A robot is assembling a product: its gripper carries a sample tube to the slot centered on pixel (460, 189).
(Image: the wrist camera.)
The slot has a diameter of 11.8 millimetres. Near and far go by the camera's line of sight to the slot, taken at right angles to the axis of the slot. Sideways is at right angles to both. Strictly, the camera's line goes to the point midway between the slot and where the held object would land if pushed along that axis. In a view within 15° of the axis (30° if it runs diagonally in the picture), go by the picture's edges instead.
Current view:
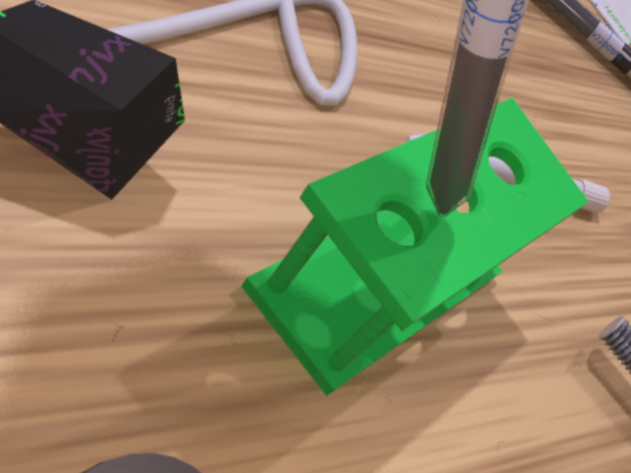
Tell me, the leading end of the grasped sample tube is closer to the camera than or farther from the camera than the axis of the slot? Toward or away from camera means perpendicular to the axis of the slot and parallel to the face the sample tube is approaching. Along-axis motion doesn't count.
closer

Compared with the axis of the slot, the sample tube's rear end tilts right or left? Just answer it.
left

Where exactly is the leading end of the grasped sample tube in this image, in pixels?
(442, 212)

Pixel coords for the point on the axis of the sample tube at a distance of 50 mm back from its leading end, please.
(486, 36)

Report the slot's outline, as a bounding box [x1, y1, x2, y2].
[439, 169, 480, 210]

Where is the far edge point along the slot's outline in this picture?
(471, 178)

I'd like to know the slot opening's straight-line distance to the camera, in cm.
18.3 cm

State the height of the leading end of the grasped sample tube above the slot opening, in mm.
1.9 mm

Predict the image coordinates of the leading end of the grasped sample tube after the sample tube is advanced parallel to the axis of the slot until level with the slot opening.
(438, 216)

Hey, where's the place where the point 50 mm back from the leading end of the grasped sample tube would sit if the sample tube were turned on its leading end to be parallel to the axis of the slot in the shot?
(575, 75)
